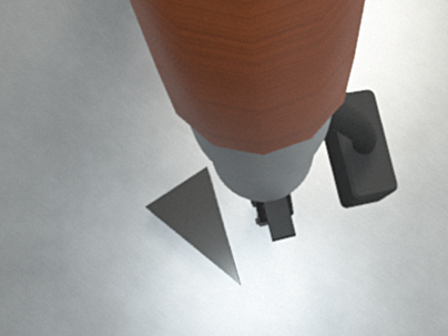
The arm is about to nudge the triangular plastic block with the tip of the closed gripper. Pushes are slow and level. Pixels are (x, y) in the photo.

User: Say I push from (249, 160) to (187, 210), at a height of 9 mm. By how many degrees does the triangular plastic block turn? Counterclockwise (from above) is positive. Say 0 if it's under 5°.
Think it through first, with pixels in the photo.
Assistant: In the photo, it goes mostly left.
The center of mass is at (198, 221).
The push's line passes above the center of mass.
Pushing left, above the center of mass, turns it counterclockwise.
Answer: 34
